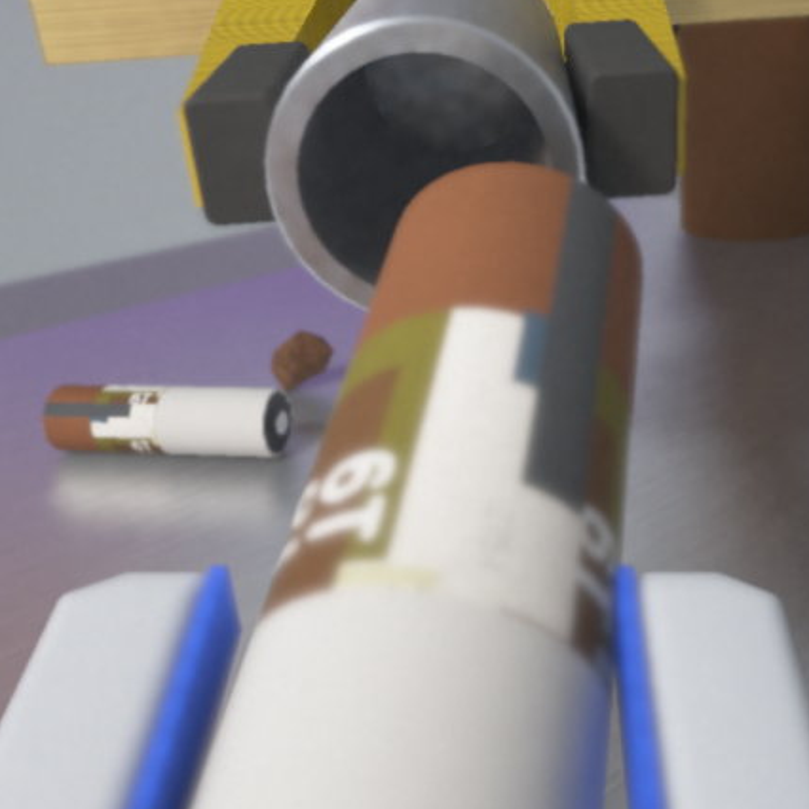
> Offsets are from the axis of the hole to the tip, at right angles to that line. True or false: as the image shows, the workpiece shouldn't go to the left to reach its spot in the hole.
False
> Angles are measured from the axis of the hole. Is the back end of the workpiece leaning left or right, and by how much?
Left, 6°
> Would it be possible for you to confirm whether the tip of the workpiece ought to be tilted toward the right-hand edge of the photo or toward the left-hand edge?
It ought to be tilted toward the left-hand edge.
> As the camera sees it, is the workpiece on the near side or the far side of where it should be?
the far side
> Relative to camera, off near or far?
Far
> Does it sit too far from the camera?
Yes.
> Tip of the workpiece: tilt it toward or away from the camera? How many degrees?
Away, 18°
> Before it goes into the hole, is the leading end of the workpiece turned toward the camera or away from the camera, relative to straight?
toward
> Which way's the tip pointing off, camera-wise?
Toward the camera.
